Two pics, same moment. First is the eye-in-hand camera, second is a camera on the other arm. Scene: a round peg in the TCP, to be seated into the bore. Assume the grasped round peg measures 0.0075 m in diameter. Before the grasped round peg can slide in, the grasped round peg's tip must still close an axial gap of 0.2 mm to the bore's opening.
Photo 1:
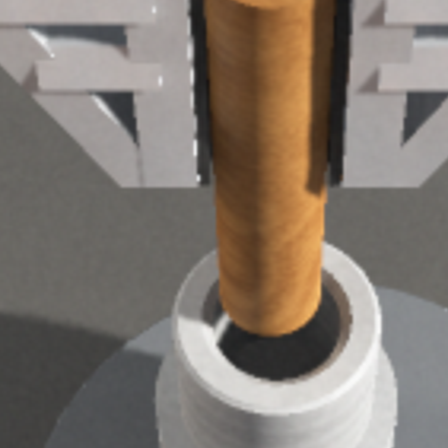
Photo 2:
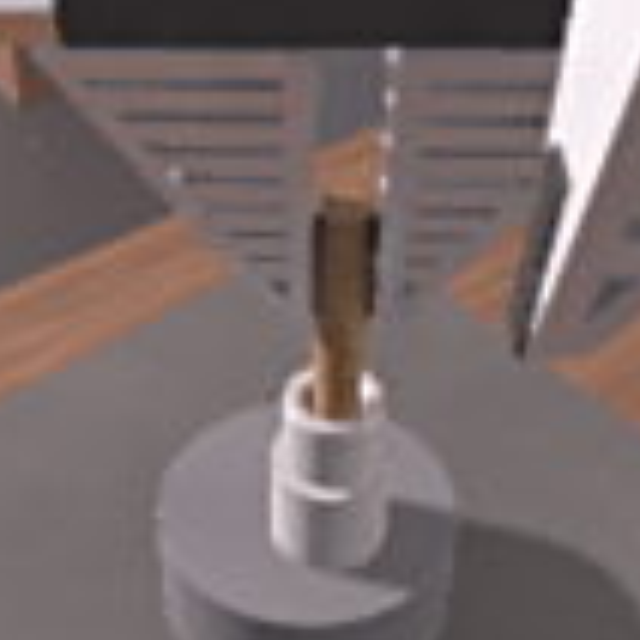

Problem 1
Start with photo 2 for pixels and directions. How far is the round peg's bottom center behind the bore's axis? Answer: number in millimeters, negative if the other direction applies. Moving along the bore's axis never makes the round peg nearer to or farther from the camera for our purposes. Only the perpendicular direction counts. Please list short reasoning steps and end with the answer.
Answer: Photo 2: bottom at (337, 406), bore at (334, 396)
Photo 1: bottom at (270, 291), bore at (276, 318)
Let g be the gap along the axis, d the offset away from photo 2's camera, and s the offset to the right in photo 2
s ≈ 0.5 mm
In photo 2 it looks -1.4 mm out along the axis: 0.72 g + 0.69 d = -1.4
In photo 1 it looks 2.0 mm out along the axis: 0.49 g - 0.87 d + 0.01 s = 2.0
Solving: g = 0.2 mm, d = -2.2 mm
Final answer: -2.2
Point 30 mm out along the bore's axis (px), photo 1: (278, 68)
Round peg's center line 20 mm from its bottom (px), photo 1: (270, 135)
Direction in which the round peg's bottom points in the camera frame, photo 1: [0.00, 0.48, 0.88]
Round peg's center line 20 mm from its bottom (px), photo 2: (342, 305)
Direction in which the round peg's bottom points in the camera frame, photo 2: [0.05, 0.69, 0.72]
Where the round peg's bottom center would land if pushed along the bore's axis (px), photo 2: (337, 406)
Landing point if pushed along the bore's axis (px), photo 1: (270, 292)
